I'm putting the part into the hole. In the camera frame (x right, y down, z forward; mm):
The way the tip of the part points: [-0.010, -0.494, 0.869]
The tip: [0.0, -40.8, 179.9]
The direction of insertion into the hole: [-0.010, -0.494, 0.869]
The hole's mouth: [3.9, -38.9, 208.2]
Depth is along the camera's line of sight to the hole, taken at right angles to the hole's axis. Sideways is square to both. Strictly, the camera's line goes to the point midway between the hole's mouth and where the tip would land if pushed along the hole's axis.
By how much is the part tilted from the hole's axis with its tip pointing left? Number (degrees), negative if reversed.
0
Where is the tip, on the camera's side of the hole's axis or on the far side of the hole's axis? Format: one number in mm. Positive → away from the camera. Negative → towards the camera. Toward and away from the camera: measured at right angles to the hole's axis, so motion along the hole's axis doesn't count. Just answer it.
-15.9
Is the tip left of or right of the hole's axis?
left
